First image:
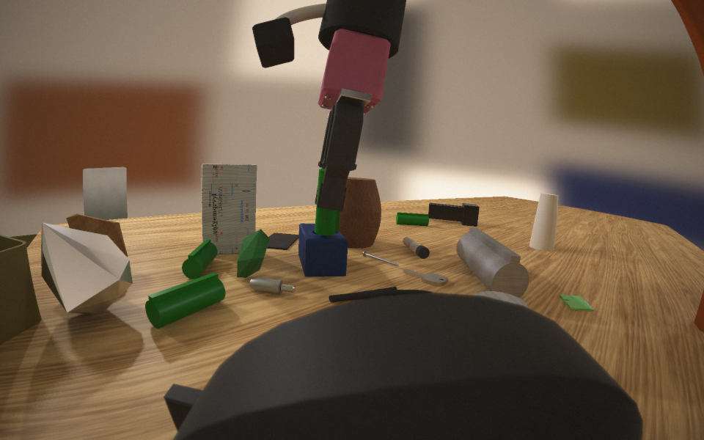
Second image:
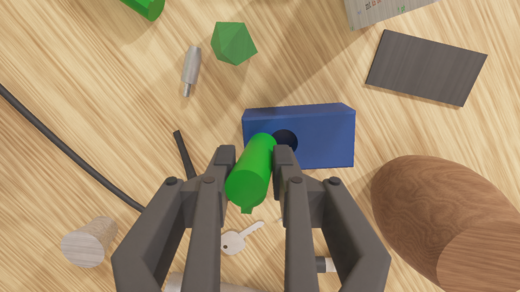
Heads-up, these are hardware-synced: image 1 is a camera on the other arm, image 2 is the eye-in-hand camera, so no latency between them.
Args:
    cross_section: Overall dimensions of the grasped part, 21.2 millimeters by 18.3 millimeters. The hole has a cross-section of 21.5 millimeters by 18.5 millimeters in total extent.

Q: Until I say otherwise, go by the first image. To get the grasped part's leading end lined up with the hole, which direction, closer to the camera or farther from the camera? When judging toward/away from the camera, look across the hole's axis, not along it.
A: Farther
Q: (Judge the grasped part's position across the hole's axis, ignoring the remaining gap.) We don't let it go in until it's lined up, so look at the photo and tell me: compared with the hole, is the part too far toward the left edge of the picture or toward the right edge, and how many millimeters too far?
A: Toward the right edge, 2.6 mm
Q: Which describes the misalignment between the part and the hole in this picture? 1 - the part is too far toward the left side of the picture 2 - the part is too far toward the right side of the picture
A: 2
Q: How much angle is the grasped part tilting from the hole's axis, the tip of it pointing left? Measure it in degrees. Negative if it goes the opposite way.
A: 1
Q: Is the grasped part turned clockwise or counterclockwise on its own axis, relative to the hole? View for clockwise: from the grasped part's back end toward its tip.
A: Clockwise
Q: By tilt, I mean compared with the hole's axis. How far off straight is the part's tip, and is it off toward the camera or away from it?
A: 6°, away from the camera
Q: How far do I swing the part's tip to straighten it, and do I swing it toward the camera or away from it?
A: 6°, toward the camera
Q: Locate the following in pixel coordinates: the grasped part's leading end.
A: (324, 232)
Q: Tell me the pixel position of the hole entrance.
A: (321, 232)
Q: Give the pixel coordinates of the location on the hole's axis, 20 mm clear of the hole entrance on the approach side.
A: (322, 211)
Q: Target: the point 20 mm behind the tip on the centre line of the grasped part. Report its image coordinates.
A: (326, 211)
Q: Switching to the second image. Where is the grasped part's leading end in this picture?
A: (262, 146)
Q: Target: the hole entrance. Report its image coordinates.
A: (283, 143)
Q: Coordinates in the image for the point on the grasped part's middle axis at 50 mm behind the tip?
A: (248, 182)
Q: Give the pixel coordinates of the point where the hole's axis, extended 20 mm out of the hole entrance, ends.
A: (285, 153)
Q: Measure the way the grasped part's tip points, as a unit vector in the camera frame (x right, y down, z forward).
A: [0.15, -0.32, 0.94]
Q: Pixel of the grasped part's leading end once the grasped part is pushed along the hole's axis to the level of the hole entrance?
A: (262, 145)
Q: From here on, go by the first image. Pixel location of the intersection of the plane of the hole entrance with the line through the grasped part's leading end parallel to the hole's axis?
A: (324, 235)
